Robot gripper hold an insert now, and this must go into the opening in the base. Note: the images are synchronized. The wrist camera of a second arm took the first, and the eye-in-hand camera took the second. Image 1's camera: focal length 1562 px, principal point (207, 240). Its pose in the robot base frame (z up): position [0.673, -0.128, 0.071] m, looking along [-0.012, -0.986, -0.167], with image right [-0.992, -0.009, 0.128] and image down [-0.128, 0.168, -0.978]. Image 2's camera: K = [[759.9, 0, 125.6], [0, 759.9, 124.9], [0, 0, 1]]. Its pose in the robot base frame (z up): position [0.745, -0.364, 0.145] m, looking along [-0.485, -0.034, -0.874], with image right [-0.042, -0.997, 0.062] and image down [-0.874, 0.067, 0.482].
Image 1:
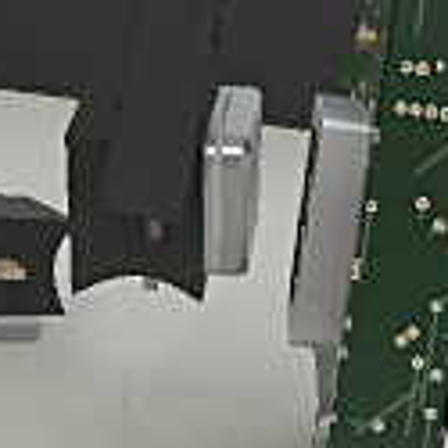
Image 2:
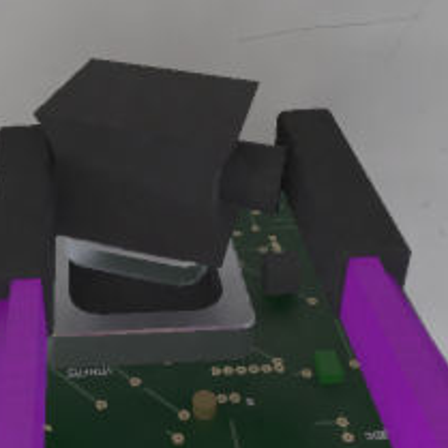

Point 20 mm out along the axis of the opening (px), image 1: (176, 195)
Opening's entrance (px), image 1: (302, 213)
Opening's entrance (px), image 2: (142, 261)
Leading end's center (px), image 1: (254, 181)
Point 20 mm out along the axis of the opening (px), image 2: (143, 169)
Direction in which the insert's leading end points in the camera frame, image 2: [-0.05, 0.91, 0.41]
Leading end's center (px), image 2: (144, 238)

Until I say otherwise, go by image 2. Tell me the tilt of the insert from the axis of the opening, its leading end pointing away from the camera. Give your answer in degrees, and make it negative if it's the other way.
-5

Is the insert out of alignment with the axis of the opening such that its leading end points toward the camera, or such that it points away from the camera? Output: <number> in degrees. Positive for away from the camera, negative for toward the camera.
-5
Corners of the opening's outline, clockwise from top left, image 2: (69, 221), (204, 215), (228, 309), (68, 316)
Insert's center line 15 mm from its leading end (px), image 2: (150, 161)
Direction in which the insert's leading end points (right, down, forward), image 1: [0.99, 0.06, -0.09]

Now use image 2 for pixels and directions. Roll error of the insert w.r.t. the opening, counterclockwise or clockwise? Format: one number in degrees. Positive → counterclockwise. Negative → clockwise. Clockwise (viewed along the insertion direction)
-20

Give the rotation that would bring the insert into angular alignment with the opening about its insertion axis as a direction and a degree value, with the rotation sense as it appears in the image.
anticlockwise 20 deg

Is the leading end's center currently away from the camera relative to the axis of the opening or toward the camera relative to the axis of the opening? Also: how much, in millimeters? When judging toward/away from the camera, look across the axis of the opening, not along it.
Toward, 3.8 mm

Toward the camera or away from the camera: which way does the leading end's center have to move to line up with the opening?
Away
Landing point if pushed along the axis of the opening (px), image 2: (144, 275)
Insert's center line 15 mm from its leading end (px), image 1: (159, 176)

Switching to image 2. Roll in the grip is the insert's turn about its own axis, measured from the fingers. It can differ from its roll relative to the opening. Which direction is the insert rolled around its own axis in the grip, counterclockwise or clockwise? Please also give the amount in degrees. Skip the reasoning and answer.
Clockwise, 20°

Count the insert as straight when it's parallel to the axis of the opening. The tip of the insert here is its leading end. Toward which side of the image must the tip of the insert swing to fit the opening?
Right

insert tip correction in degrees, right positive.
3
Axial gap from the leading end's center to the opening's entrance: 8.1 mm
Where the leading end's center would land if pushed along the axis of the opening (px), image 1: (306, 188)

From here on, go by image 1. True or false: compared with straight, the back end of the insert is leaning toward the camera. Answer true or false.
false

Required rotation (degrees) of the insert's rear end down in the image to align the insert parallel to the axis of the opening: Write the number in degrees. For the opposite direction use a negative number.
-4

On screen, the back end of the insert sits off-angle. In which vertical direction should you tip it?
Up
